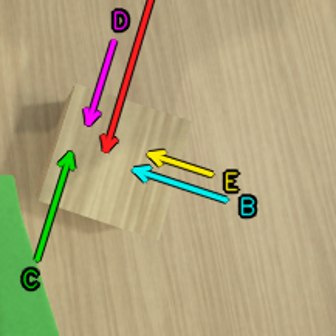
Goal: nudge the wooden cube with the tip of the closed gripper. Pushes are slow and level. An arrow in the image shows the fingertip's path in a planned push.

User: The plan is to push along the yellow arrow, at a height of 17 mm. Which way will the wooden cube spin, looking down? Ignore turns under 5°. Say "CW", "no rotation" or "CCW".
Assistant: CCW
